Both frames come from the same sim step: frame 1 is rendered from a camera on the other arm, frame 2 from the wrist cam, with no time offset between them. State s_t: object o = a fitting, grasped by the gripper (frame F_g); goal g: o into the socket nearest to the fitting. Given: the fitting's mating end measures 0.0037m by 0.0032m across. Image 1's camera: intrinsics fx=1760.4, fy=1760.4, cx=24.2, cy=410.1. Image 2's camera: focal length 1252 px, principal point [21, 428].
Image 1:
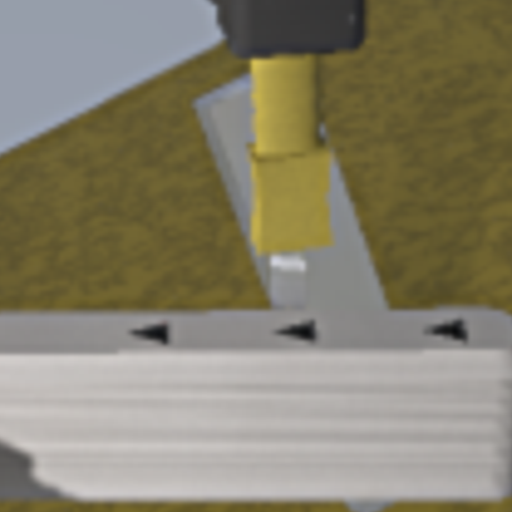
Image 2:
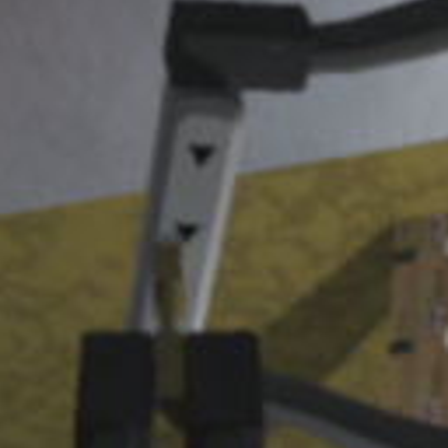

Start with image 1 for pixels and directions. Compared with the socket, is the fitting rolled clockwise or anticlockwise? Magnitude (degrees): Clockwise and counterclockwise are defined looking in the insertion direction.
Hard to tell from this view: probably between 24 degrees clockwise and 14 degrees anticlockwise. A closer look or another angle would help.

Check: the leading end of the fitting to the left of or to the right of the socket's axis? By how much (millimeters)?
left, 0.9 mm

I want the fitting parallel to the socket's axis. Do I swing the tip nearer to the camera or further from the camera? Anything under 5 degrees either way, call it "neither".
neither

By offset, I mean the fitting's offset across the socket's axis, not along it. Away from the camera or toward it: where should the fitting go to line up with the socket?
Toward it

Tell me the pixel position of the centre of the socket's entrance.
[301, 331]

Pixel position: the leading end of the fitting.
[293, 304]

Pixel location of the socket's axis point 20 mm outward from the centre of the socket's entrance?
[304, 144]

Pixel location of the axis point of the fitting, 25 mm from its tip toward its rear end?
[287, 71]

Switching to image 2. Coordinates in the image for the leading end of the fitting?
[167, 237]

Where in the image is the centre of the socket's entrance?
[186, 231]

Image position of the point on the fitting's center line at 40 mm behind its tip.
[169, 394]

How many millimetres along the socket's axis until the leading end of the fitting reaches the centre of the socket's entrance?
1.3 mm

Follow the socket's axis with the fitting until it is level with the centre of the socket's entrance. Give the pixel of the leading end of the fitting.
[167, 233]

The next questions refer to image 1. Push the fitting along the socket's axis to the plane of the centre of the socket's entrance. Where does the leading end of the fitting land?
[293, 316]

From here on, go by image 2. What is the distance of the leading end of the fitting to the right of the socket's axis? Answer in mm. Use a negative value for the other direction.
-3.3

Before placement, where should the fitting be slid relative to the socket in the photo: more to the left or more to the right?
It should be slid more to the right.

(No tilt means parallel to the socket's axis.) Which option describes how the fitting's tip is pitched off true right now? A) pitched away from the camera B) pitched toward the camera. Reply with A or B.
B

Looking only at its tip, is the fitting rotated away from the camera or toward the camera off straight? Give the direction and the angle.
Toward the camera, 2°
